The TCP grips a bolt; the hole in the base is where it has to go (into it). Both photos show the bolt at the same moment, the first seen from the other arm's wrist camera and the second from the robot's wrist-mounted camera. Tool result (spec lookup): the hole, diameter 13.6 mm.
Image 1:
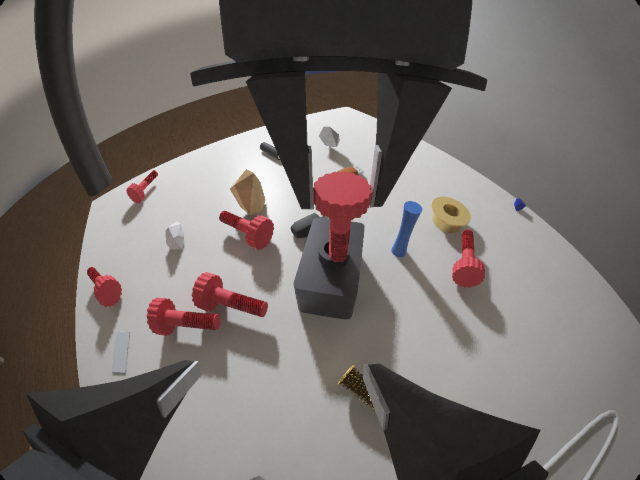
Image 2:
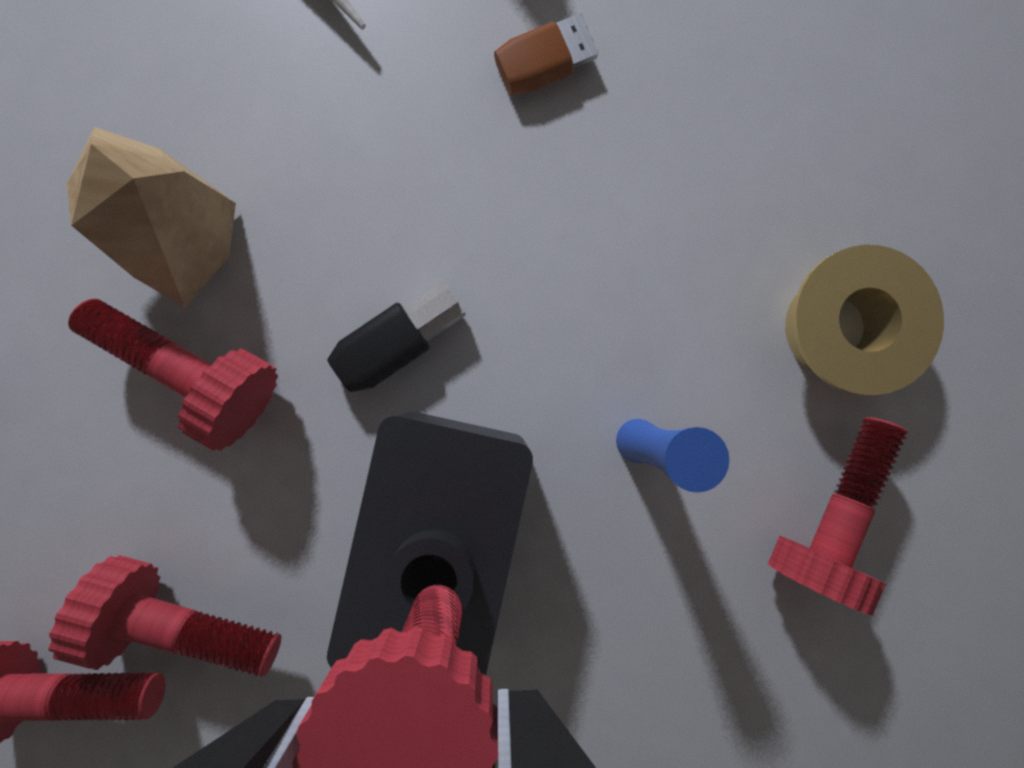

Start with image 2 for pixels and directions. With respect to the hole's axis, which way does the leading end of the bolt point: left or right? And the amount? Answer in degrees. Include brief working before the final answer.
Leading end at (437, 609)
50 mm back along its center line: (399, 745)
If it were straight, that would be at (399, 745)
The difference has a component of 0.0 px right
At about 6.87 px/mm, that's 0.0 / 6.87 = 0.0 mm
Its back end leans asin(0.0 / 50) = 0° that way
Answer: 0°

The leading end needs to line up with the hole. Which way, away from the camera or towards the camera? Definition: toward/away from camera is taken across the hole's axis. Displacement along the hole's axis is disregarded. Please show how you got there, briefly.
Image 2: leading end at (437, 609), hole at (428, 582)
Image 1: leading end at (338, 255), hole at (334, 248)
Let g be the gap along the axis, d the offset away from image 2's camera, and s the offset to the right in image 2
s ≈ 3.9 mm
In image 2 it looks 4.9 mm out along the axis: 0.34 g + 0.94 d - 0.04 s = 4.9
In image 1 it looks -4.4 mm out along the axis: 0.65 g - 0.75 d - 0.15 s = -4.4
Solving: g = 0.2 mm, d = 5.3 mm
Answer: Towards

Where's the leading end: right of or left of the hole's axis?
Right
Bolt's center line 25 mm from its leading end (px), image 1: (340, 227)
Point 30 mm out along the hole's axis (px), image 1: (335, 213)
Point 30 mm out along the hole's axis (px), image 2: (408, 640)
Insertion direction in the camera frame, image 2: [-0.03, 0.02, 1.00]
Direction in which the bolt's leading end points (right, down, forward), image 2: [-0.03, 0.02, 1.00]
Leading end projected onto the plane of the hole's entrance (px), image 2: (437, 608)
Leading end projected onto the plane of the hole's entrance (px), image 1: (338, 255)

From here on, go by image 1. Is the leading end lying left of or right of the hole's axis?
Right

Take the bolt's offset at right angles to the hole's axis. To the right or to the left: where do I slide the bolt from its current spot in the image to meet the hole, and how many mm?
To the left, 2.8 mm
